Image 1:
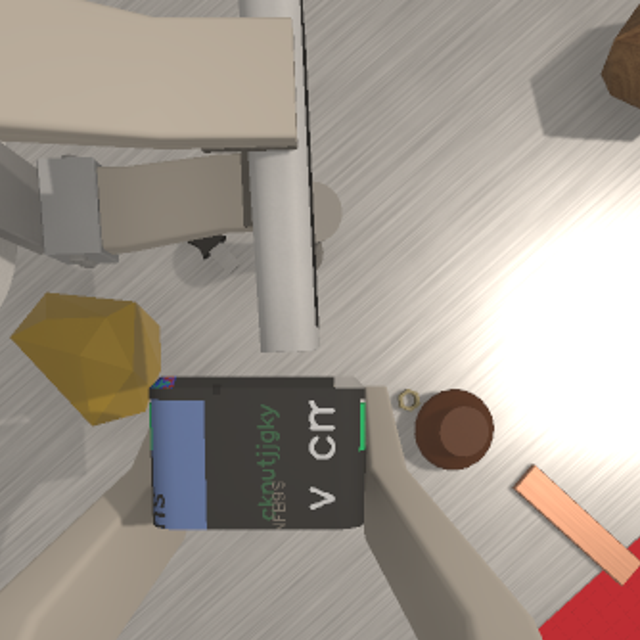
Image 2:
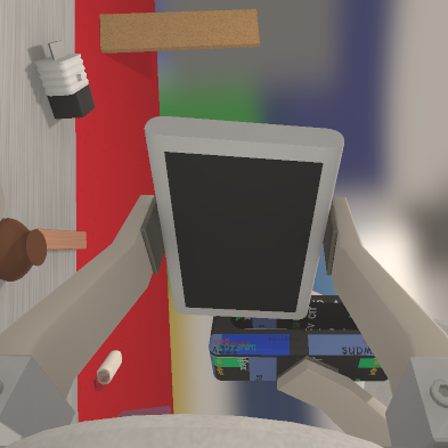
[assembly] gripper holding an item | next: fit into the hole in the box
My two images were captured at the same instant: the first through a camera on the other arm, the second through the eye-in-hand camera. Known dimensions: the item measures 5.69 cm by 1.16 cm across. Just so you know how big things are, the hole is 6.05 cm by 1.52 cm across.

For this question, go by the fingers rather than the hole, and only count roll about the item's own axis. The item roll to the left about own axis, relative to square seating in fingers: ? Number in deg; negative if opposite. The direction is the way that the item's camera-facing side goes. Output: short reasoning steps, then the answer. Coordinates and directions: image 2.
Across its leading end, its midline runs from [175, 302] to [307, 309]
Square in the fingers, that would run from [175, 302] to [307, 308]
So it's rolled about 0°
Final answer: 0
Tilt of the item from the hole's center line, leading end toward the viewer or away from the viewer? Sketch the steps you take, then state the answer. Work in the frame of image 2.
If it were straight, the item would be seen about 40° from end-on
It's seen about 37° from end-on
Its rear end leans 40 - 37 = 3° toward the viewer, so its leading end points away from the viewer
Final answer: away
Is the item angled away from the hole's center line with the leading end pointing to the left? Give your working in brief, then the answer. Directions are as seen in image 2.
Leading end at [241, 305]
50 mm back along its center line: [244, 217]
If it were straight, that would be at [235, 212]
The difference has a component of 9.4 px to the right
At about 2.9 px/mm, that's 9.4 / 2.9 = 3.2 mm
Its rear end leans asin(3.2 / 50) = 4° that way, so its leading end points to the left
Final answer: yes
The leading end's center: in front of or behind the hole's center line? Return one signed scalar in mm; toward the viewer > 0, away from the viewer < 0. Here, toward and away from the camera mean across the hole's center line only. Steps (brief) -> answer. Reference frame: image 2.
Image 2: leading end at [241, 305], hole at [299, 315]
Image 1: leading end at [294, 349], hole at [290, 377]
Let g be the gap along the axis, d the offset away from image 2's camera, and s the offset to the right in image 2
s ≈ -25.0 mm
In image 2 it looks 1.9 mm out along the axis: 0.62 g + 0.78 d + 0.09 s = 1.9
In image 1 it looks 6.9 mm out along the axis: 1.0 g = 6.9
Solving: g = 6.9 mm, d = -0.2 mm
Final answer: 0.2
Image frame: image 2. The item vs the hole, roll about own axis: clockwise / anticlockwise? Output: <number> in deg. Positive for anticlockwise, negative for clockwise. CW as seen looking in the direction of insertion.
0
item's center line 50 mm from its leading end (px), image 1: [282, 129]
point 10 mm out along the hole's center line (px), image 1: [290, 328]
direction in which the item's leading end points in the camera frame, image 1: [0.04, 0.98, 0.18]
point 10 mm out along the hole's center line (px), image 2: [300, 300]
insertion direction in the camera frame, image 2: [-0.02, 0.77, 0.64]
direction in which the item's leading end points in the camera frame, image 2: [-0.08, 0.74, 0.67]
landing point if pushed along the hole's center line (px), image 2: [242, 316]
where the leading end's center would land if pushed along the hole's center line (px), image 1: [294, 378]
